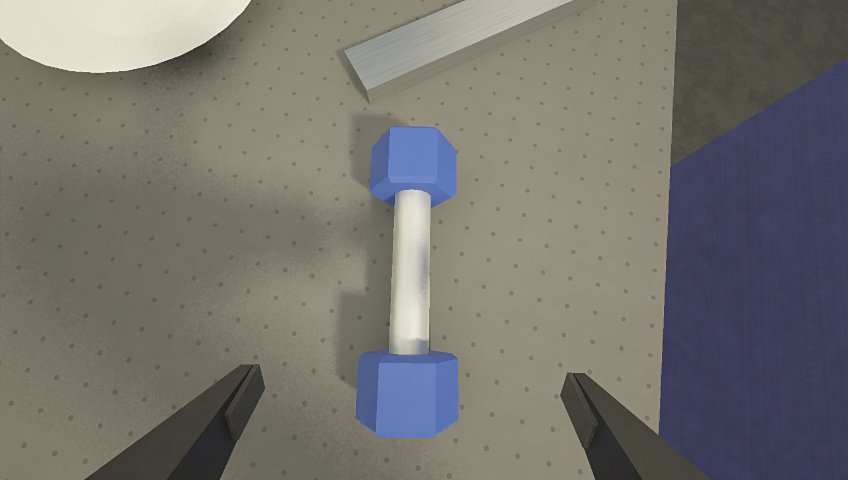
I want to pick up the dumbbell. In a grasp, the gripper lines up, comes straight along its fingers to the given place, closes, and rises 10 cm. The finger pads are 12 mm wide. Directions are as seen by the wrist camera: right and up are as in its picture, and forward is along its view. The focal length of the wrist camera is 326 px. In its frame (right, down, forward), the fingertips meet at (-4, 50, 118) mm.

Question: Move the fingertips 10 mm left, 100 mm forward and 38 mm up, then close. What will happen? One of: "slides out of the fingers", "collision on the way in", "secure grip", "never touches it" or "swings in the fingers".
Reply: secure grip

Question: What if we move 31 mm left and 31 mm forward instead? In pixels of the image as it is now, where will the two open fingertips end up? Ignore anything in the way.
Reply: (227, 346) and (465, 353)

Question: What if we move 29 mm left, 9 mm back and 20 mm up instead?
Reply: (162, 326) and (488, 335)

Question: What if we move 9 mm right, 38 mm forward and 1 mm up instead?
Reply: (321, 341) and (548, 347)

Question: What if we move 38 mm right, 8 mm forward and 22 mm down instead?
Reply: (373, 423) and (652, 430)

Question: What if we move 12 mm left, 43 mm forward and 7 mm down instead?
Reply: (282, 352) and (501, 358)

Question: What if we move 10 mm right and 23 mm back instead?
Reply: (259, 409) and (631, 418)

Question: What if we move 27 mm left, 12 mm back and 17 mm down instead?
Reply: (163, 442) and (497, 449)

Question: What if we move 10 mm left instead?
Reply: (234, 375) and (534, 383)
